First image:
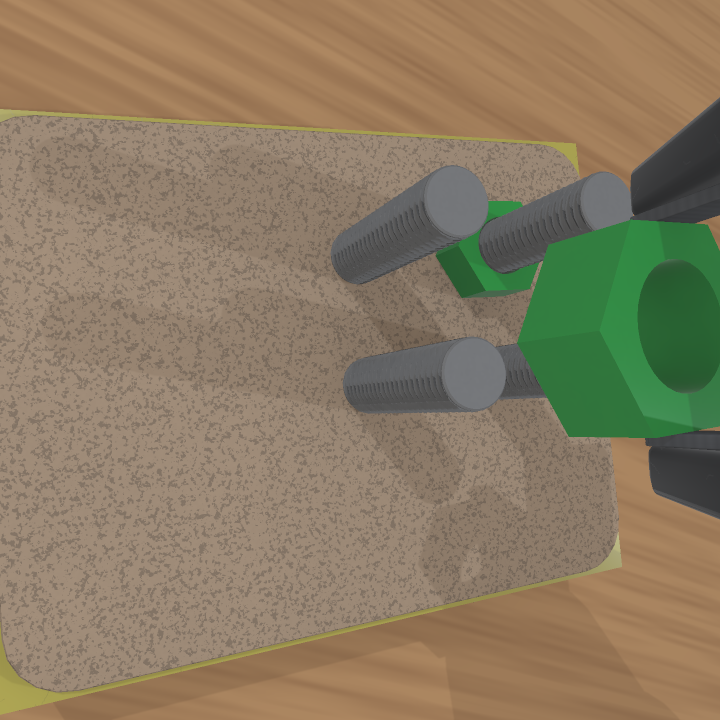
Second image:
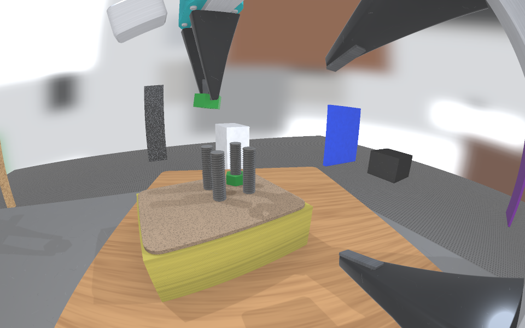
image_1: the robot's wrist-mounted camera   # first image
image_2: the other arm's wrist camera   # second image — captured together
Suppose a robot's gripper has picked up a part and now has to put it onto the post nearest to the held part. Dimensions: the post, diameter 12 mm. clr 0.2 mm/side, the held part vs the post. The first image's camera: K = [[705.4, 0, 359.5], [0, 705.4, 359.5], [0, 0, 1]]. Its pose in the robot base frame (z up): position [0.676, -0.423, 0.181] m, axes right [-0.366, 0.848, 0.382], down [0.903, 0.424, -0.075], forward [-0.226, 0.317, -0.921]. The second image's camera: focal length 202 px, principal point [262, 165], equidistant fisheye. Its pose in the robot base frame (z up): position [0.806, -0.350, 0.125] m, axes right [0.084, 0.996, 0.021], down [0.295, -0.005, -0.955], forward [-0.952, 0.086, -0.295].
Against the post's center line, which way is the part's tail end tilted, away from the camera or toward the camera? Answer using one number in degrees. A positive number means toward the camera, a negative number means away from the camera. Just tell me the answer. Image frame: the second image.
-3
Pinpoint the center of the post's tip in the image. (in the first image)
[475, 373]
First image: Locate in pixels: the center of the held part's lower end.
[594, 338]
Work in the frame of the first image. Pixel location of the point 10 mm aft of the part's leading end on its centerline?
[680, 326]
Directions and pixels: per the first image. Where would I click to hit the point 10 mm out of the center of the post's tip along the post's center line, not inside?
[513, 369]
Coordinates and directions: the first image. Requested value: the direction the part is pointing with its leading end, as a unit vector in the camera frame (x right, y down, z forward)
[-0.50, 0.08, 0.86]
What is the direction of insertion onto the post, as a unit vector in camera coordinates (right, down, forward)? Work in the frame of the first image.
[-0.38, 0.08, 0.92]
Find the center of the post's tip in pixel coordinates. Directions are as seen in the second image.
[217, 151]
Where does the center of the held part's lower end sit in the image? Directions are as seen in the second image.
[206, 108]
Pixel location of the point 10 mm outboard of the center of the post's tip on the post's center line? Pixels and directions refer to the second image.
[216, 139]
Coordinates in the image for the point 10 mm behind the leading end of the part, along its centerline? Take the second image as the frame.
[208, 95]
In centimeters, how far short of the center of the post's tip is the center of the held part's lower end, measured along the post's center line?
3.53 cm
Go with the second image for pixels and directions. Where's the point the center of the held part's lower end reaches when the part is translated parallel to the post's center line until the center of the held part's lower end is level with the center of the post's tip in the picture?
[208, 152]
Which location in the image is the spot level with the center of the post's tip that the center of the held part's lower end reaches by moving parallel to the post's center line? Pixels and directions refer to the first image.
[432, 362]
